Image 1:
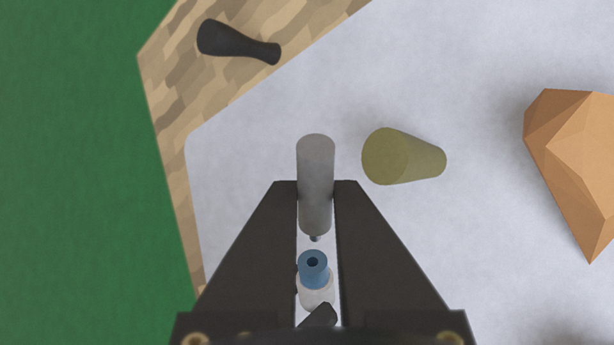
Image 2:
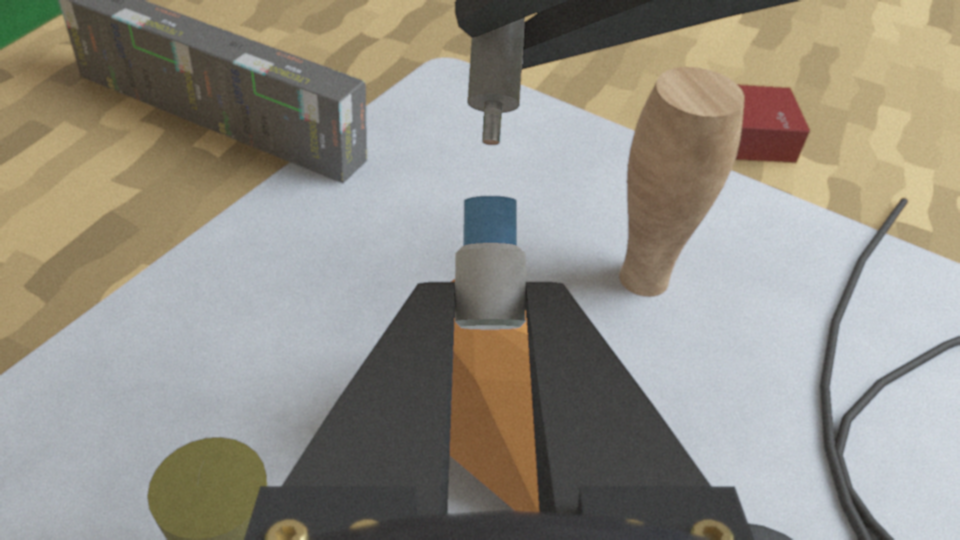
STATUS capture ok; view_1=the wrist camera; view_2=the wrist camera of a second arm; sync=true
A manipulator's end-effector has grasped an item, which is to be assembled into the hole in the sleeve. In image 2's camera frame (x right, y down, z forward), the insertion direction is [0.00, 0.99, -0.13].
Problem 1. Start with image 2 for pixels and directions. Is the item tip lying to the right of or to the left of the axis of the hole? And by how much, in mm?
0 mm
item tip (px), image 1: (315, 237)
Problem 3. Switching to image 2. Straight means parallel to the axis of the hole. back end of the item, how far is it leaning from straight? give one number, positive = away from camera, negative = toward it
+3.2°
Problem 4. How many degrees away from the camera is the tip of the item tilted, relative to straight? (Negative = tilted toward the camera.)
-3.2°
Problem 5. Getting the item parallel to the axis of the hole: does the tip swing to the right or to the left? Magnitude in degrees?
3.5° right
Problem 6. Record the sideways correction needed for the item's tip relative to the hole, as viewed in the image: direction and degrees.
Right, 3.5°
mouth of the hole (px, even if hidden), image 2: (490, 201)
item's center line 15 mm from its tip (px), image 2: (495, 70)
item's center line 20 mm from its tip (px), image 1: (315, 197)
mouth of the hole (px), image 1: (312, 261)
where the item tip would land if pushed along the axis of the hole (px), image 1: (317, 259)
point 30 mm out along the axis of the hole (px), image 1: (304, 203)
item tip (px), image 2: (490, 142)
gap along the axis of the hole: 12 mm
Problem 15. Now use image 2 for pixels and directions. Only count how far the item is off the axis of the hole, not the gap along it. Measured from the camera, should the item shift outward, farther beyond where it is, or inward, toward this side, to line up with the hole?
Inward
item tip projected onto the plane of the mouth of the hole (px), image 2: (491, 203)
